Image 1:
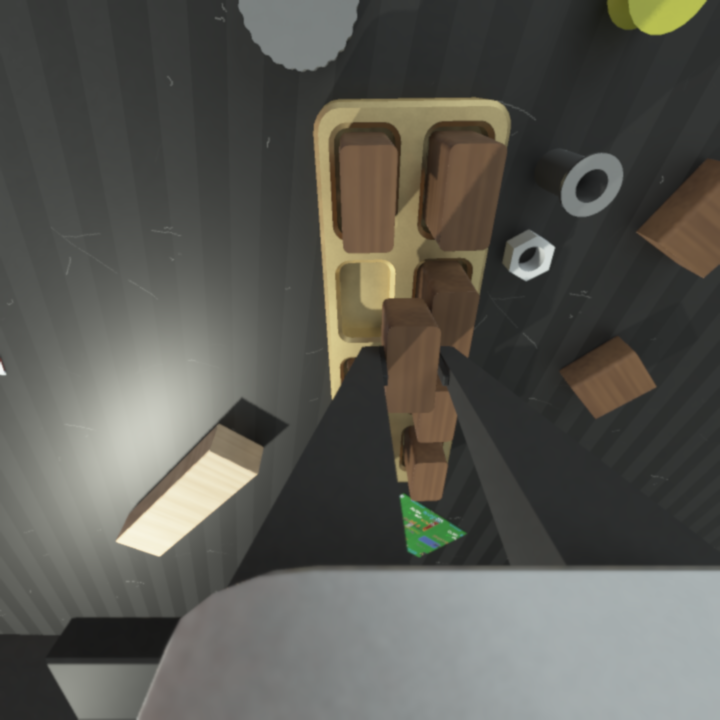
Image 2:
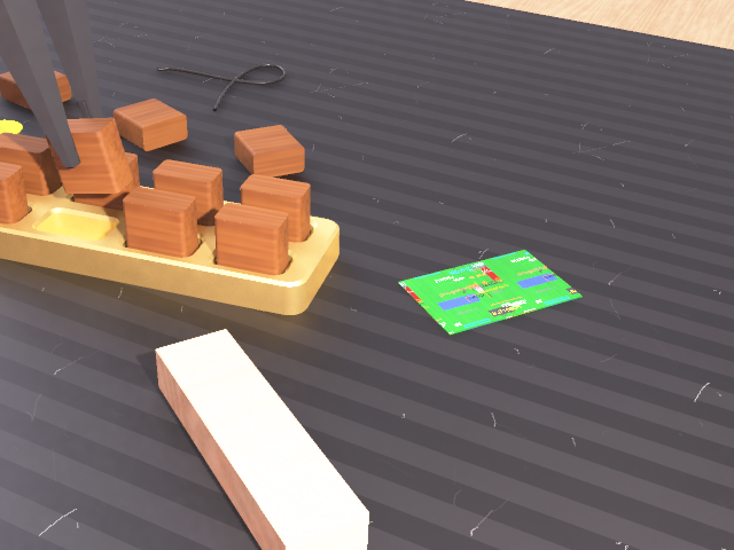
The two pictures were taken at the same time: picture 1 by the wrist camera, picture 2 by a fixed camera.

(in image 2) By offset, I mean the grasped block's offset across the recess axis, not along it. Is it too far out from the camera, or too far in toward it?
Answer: Too far out from the camera, 9.4 mm.
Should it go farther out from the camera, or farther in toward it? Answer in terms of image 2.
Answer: Farther in toward the camera, 9.4 mm.
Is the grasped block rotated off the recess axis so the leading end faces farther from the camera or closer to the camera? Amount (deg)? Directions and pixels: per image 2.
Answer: 4° closer
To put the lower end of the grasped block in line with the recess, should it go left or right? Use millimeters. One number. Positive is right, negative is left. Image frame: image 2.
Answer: -14.9
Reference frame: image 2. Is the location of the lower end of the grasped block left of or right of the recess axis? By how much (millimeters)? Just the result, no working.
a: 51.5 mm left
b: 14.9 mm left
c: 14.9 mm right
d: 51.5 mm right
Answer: c
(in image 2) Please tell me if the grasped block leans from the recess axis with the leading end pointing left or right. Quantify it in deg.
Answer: 11° right
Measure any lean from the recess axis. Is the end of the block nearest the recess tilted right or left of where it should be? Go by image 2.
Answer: right
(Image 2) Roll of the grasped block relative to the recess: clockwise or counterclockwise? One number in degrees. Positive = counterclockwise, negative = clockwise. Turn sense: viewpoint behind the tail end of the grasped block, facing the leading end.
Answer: -1
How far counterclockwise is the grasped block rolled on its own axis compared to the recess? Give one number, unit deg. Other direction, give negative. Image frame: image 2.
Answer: -1
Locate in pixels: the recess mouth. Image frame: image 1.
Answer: (365, 304)
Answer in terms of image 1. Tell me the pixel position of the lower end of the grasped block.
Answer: (402, 336)
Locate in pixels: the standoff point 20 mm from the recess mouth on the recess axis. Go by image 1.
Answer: (367, 325)
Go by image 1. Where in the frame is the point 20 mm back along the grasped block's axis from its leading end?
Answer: (407, 354)
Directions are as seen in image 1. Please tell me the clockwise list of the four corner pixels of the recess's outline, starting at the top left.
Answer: (338, 264), (391, 263), (388, 338), (342, 340)
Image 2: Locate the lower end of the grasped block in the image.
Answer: (99, 185)
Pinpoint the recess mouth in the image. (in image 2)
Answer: (76, 223)
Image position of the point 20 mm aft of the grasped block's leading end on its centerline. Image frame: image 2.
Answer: (88, 153)
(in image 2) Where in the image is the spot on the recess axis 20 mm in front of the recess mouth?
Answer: (71, 191)
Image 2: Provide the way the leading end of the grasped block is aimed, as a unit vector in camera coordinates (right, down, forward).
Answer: [0.16, 0.84, 0.51]
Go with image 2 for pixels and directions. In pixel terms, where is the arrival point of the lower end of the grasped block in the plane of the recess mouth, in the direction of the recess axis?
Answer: (102, 213)
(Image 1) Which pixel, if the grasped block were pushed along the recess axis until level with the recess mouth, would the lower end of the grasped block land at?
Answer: (397, 317)
